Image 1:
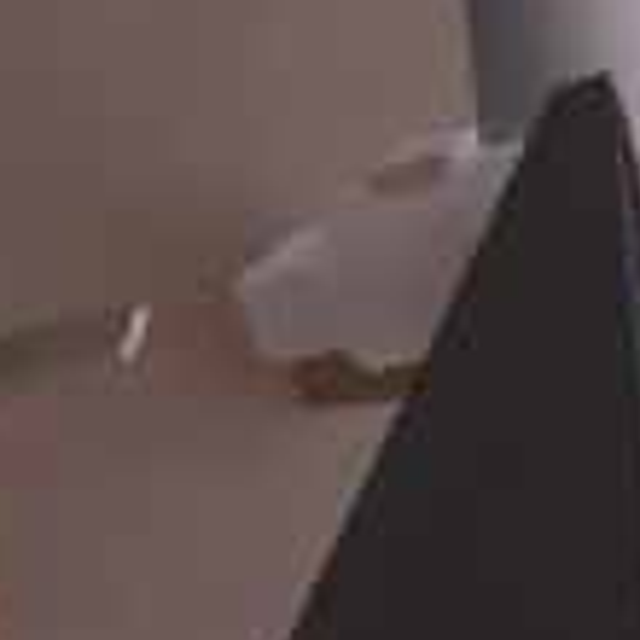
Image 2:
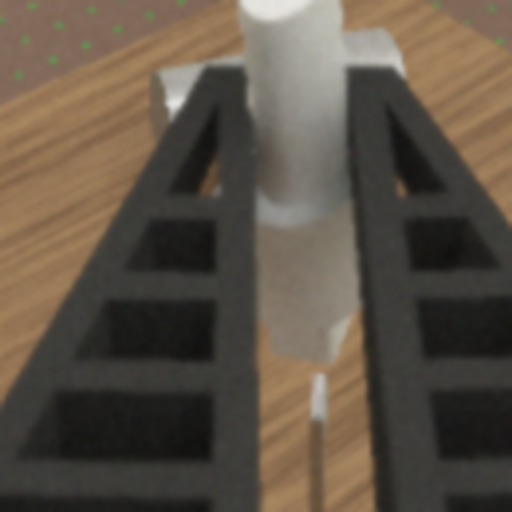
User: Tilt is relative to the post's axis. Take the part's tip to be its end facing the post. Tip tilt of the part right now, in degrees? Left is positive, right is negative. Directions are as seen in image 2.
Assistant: -4°

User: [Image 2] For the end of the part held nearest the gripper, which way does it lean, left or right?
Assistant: left

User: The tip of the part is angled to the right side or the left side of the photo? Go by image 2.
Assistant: It is angled to the right side.

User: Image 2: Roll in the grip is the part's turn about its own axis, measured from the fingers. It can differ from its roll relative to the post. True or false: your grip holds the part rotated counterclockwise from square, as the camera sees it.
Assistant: False

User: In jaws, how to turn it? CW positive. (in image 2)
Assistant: -19°

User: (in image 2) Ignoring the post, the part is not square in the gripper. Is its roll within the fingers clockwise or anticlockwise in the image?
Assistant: Clockwise

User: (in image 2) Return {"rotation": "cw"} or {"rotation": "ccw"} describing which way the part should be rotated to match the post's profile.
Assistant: {"rotation": "ccw"}

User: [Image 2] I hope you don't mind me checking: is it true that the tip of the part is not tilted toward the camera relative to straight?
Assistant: Yes

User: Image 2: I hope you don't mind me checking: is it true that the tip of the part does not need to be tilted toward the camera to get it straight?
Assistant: No

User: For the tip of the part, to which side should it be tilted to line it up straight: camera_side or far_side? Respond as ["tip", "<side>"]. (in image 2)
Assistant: ["tip", "camera_side"]
